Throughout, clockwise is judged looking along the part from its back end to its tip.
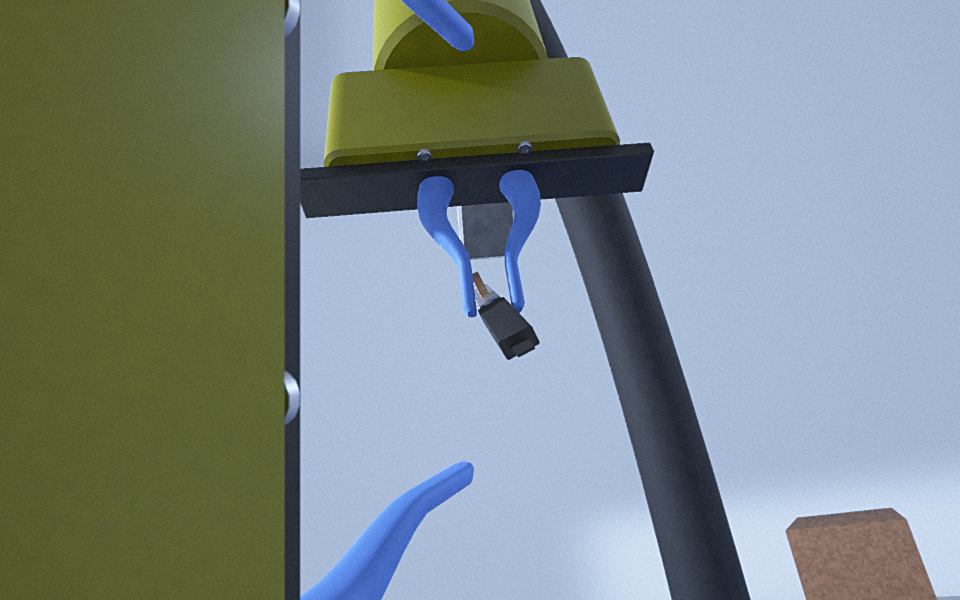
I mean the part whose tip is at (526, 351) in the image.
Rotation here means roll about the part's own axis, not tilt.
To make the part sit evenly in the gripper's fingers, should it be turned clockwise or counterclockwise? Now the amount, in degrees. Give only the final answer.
Counterclockwise, 21.8 degrees
